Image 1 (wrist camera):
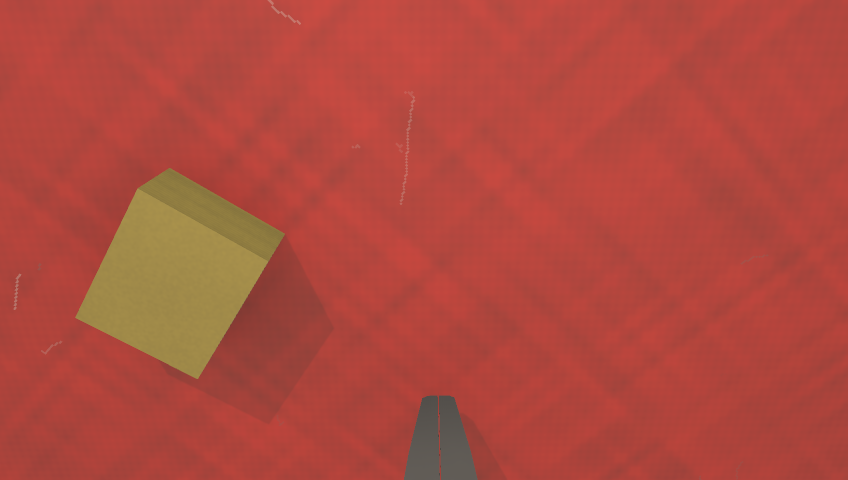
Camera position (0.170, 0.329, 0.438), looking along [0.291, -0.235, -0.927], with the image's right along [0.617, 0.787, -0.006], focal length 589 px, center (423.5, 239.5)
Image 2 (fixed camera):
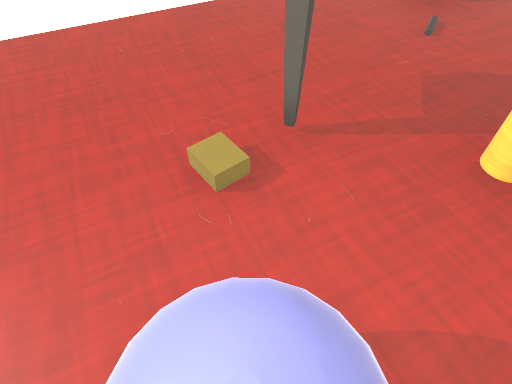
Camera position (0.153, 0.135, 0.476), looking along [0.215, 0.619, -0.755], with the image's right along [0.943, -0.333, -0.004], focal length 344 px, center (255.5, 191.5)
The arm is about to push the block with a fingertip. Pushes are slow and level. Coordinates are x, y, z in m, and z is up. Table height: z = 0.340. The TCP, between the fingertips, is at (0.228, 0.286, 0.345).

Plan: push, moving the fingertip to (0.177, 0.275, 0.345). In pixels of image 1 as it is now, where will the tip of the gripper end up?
(201, 247)

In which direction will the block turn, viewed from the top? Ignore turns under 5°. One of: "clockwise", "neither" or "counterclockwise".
counterclockwise
